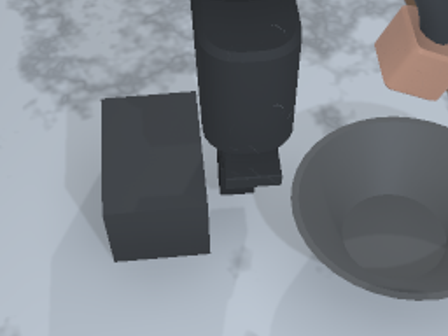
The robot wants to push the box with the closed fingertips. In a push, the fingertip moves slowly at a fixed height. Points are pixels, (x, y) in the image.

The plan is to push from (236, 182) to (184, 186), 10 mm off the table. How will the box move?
It slides along with almost no turn.
